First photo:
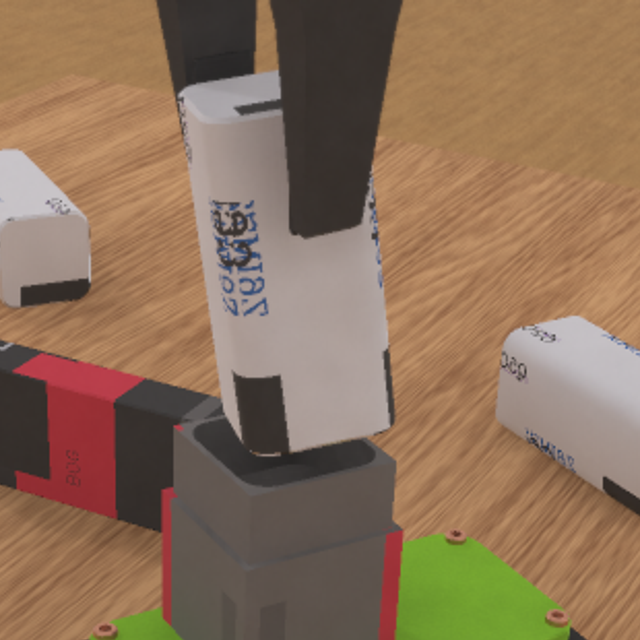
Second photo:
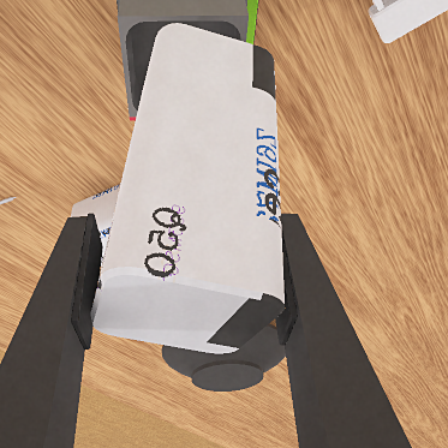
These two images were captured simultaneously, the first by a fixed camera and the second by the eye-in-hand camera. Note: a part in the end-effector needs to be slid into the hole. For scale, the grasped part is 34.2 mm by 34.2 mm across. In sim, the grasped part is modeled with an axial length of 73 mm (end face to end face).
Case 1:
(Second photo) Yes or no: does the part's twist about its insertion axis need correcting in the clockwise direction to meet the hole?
No

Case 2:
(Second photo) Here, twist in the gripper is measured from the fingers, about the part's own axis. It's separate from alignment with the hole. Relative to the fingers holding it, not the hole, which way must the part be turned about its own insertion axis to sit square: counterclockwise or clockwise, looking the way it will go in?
Counterclockwise

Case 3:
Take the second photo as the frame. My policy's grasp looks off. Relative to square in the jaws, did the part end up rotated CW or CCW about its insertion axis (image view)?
CW

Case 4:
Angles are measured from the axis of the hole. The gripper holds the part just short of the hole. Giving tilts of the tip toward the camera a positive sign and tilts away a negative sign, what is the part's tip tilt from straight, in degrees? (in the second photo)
+6°

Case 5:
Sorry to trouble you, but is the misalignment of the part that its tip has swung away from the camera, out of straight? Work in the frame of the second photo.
No

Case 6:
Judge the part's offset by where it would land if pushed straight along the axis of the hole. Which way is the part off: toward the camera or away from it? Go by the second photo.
Toward the camera, 2 mm.

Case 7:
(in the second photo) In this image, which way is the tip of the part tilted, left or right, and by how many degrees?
Right, 7 degrees

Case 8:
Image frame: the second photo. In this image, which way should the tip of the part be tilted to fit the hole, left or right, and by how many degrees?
Left, 7 degrees

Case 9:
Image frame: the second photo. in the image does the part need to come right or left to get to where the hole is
left

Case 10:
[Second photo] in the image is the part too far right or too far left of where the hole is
too far right

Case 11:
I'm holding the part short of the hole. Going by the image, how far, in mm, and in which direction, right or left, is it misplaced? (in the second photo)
6 mm, right
